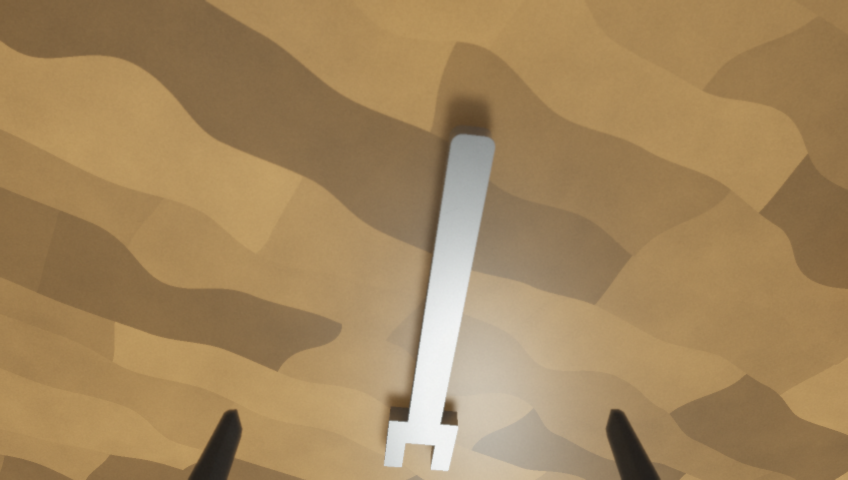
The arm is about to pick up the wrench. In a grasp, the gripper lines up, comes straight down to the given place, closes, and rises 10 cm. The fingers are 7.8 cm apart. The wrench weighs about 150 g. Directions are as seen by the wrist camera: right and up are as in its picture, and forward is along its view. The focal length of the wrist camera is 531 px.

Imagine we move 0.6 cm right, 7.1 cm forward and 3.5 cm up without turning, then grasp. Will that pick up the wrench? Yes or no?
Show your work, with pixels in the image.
Open fingertips: (329, 249) and (554, 249)
Their height above the table: 0.5 cm
Way in: clear.
The fingers overlap it by 0.3 cm from their tips.
Width at the pads: 1.3 cm
Once gripped, the pads press on it head-on.
Weight: about 150 g
Center of mass: (436, 344), 4.5 cm horizontally from the middle of where it's gripped
The pads can hold that.
Answer: Yes

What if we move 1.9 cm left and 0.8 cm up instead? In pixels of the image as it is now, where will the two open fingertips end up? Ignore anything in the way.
(151, 383) and (520, 382)

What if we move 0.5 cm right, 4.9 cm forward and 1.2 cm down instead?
(311, 405) and (567, 405)

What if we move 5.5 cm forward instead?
(300, 360) and (547, 359)

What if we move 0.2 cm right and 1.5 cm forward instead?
(269, 398) and (594, 398)

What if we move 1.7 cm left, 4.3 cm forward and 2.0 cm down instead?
(233, 439) and (499, 439)

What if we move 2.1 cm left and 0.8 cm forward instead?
(161, 407) and (504, 406)
